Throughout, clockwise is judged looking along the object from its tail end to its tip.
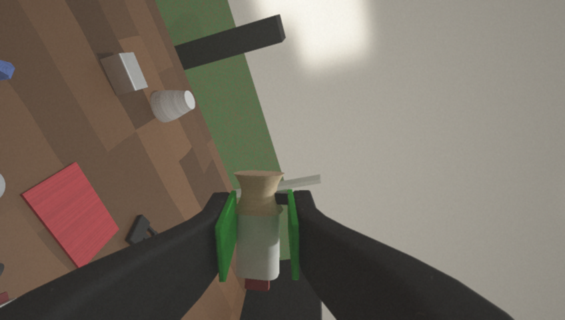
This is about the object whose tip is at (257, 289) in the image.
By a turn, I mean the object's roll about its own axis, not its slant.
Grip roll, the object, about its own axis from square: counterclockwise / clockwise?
Clockwise
